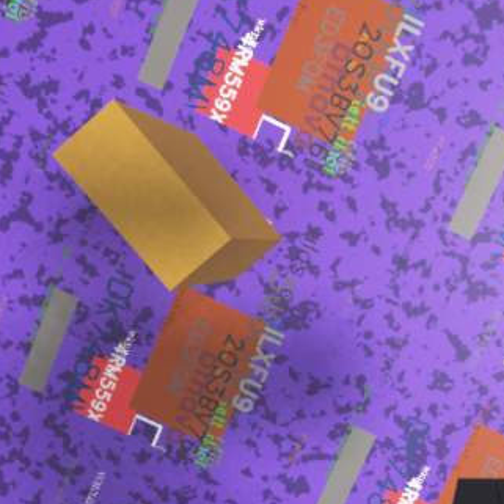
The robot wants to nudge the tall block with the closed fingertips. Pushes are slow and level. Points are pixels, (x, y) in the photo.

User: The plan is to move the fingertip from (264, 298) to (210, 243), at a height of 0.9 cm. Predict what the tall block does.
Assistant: It slides, and turns clockwise by about 30° (seen from above).
